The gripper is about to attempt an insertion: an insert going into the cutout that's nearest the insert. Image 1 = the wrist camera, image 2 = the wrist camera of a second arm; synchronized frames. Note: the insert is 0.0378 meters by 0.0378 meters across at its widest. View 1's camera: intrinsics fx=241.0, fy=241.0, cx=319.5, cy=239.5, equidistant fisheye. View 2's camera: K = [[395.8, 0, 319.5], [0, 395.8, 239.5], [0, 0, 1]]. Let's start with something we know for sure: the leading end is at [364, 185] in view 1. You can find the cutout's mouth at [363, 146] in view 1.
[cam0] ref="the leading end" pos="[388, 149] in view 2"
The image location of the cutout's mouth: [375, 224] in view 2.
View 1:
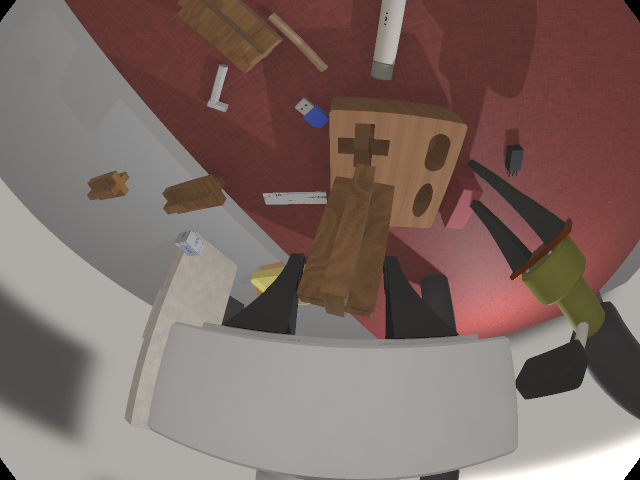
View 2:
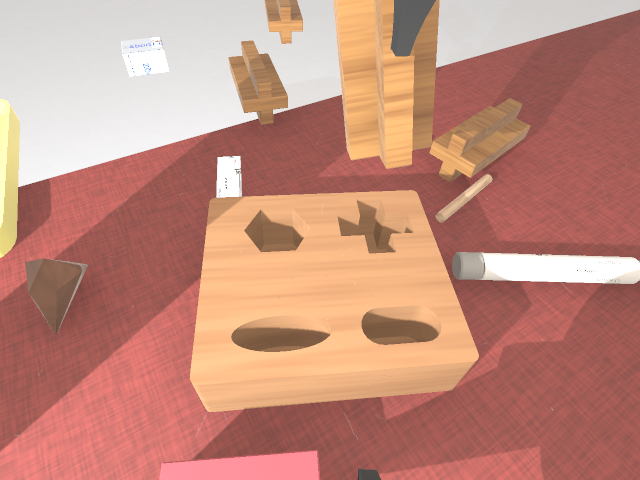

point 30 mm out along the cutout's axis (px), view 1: [365, 167]
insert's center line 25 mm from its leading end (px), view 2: [387, 96]
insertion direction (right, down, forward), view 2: [-0.04, 0.65, 0.76]
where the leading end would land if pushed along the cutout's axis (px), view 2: [372, 222]
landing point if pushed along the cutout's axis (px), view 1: [361, 147]
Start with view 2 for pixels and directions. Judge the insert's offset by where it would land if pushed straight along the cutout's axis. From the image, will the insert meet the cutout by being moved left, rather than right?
No
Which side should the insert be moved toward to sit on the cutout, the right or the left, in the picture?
right
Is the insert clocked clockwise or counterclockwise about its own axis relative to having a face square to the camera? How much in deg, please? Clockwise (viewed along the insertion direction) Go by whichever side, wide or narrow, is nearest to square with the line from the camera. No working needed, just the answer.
counterclockwise, 14 deg
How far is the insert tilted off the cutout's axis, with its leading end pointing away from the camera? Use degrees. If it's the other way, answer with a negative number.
-8
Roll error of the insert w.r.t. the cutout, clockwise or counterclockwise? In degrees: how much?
counterclockwise, 1 deg
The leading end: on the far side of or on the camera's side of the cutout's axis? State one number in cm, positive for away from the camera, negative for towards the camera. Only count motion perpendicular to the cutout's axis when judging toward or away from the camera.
+0.14
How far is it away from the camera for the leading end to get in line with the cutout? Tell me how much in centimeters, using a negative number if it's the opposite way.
-0.14
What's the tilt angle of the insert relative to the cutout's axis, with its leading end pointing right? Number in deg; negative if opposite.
+12
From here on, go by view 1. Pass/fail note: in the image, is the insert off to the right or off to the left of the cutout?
Off to the left
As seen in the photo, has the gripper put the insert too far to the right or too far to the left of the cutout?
It has put it too far to the left.
